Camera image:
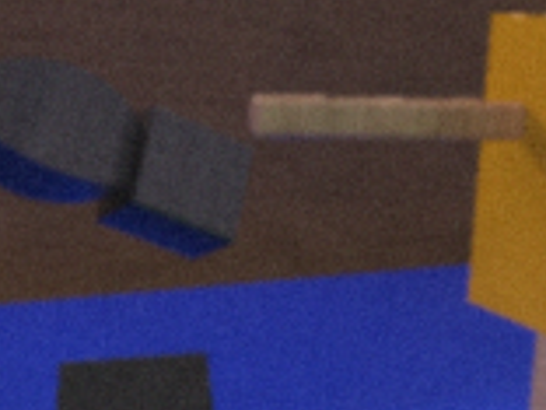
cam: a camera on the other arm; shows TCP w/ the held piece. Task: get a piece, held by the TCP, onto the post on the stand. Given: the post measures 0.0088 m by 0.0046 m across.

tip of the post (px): [252, 116]
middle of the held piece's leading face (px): [223, 204]
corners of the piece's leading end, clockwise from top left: [212, 167], [255, 145], [235, 244], [192, 260]
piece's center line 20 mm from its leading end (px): [132, 166]
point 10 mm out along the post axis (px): [207, 115]
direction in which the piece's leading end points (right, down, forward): [0.85, 0.34, 0.40]
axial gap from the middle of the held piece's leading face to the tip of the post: 15 mm
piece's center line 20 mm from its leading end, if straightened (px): [122, 205]
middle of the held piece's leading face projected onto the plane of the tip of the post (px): [295, 203]

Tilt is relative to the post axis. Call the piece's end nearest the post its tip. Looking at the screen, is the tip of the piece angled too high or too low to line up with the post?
Too low

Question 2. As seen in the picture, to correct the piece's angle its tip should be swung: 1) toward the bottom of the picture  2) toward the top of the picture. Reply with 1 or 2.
2

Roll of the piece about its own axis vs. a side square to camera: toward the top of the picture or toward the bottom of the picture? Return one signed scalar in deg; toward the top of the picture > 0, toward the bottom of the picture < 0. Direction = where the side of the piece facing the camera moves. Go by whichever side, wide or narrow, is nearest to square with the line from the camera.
+24

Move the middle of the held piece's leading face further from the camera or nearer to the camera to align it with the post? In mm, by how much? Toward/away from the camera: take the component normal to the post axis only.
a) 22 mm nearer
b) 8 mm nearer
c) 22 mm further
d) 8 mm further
c

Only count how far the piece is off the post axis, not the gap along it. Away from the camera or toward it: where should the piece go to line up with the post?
Away from it

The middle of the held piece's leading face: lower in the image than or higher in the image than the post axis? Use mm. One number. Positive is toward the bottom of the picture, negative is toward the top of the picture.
+18

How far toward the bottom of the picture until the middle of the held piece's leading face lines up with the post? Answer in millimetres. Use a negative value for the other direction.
-18

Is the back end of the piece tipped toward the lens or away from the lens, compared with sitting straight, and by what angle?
Toward the lens, 5°

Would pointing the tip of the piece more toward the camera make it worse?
No

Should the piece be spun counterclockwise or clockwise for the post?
Clockwise

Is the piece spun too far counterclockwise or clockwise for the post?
Counterclockwise
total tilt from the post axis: 21°
